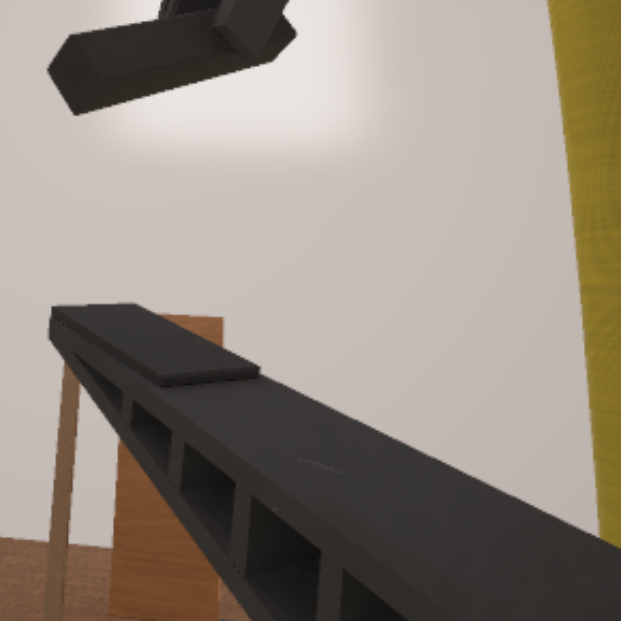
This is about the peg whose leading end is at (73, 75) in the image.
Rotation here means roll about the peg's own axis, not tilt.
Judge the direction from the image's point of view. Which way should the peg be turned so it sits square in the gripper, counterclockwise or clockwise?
Clockwise
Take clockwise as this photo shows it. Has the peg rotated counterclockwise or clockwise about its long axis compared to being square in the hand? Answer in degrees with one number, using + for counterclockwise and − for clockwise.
27
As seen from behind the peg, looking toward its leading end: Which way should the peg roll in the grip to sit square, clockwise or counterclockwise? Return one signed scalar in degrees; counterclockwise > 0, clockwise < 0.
27
